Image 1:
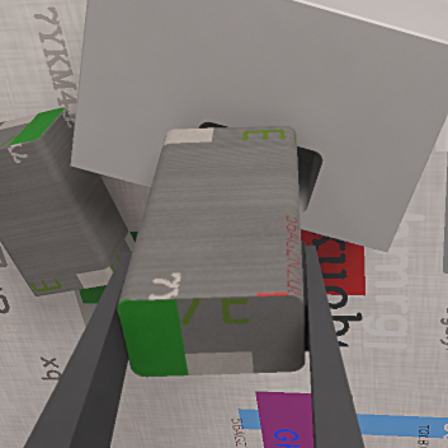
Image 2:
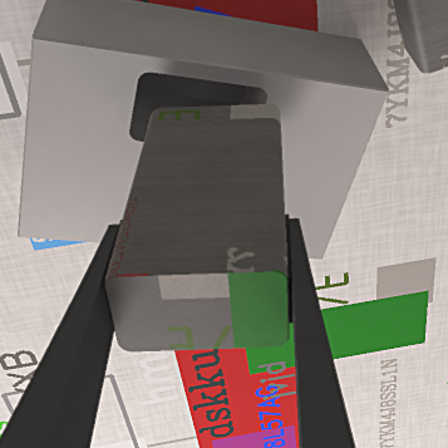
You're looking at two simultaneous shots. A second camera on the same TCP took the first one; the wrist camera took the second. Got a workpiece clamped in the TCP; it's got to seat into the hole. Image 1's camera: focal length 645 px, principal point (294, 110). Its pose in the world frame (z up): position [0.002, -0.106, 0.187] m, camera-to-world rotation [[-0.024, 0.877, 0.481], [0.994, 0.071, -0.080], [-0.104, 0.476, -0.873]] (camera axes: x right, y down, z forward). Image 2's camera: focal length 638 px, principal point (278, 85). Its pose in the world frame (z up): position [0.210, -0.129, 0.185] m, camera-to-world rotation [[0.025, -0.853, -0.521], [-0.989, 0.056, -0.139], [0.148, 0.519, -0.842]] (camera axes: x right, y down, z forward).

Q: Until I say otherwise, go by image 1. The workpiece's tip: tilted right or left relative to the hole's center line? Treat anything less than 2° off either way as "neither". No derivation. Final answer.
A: Left
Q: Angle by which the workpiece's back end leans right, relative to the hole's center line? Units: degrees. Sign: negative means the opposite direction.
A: +7
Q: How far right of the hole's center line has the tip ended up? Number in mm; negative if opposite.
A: -6
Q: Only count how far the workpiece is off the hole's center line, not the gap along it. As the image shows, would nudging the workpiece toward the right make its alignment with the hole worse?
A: No
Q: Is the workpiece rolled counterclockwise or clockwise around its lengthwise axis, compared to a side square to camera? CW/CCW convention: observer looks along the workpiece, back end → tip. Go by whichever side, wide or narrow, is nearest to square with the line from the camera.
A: Counterclockwise
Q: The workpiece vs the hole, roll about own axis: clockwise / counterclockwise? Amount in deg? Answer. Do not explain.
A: 16° counterclockwise
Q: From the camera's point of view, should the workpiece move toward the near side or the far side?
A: Toward the far side.
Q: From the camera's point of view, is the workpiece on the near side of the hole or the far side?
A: The near side.
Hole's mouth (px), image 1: (254, 169)
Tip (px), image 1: (233, 161)
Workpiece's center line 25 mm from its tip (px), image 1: (226, 219)
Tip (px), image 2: (218, 139)
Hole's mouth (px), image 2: (198, 114)
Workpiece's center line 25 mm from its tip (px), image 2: (212, 196)
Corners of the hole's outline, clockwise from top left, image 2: (139, 70), (269, 89), (251, 154), (127, 140)
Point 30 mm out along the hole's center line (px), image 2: (203, 182)
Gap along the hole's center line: 5 mm
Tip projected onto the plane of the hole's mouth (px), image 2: (217, 129)
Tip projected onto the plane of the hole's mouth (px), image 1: (236, 152)
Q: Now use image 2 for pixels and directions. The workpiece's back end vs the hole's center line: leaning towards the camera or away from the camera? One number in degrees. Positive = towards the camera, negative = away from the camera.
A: +2
